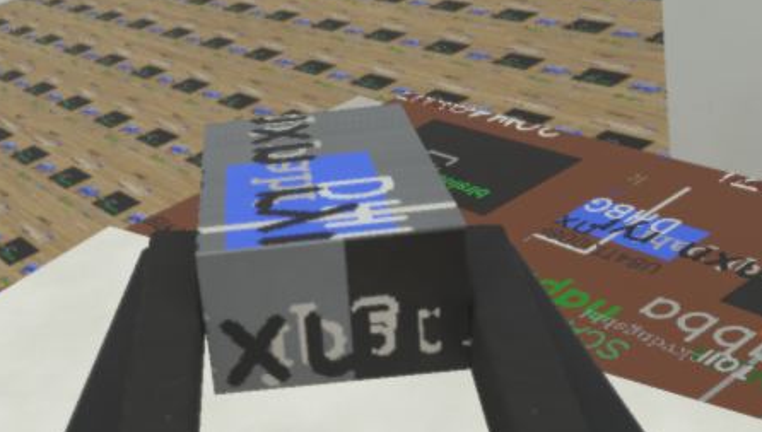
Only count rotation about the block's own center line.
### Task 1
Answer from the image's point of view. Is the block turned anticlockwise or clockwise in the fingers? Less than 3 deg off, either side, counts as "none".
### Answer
Anticlockwise
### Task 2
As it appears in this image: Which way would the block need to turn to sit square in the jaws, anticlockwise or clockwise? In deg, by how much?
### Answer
5 deg clockwise
